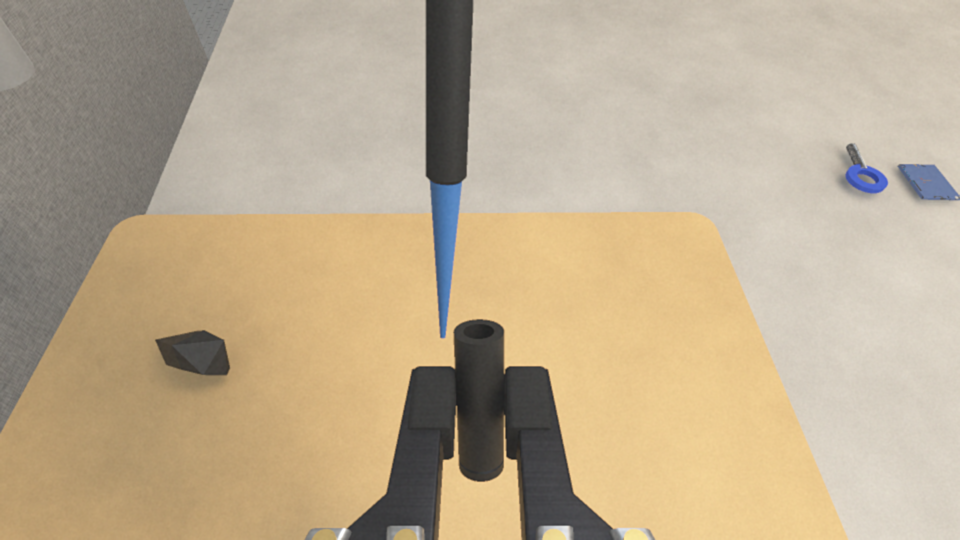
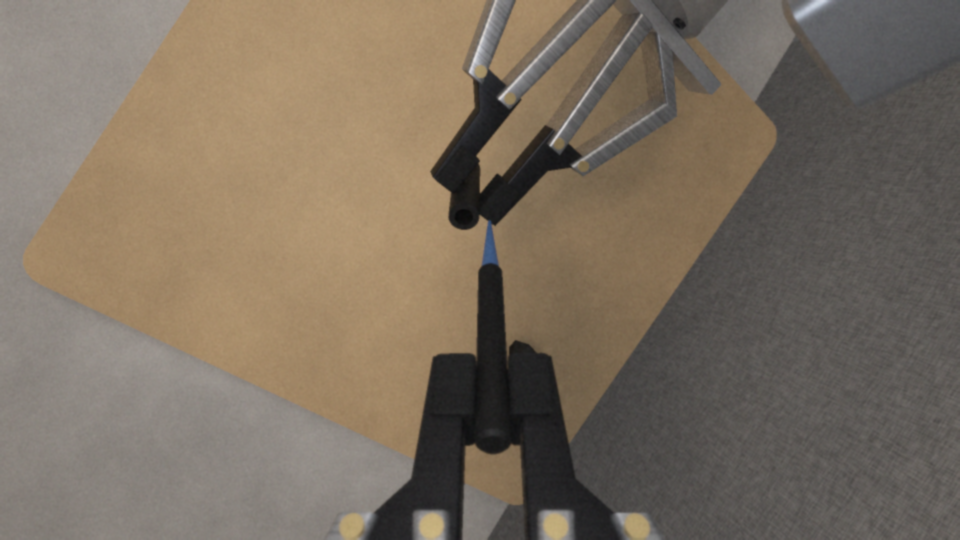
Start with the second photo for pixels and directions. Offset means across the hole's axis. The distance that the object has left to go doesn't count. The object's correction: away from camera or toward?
Toward the camera.

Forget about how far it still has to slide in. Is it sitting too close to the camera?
No

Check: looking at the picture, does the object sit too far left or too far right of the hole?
Too far right

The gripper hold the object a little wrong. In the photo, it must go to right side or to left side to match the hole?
Left side

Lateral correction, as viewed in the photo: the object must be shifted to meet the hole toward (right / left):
Left

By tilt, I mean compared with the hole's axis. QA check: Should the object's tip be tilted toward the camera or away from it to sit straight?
The tip should be tilted 5.8° toward the camera.

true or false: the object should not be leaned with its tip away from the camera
true

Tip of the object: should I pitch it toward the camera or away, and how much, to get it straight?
Toward, 5.8°
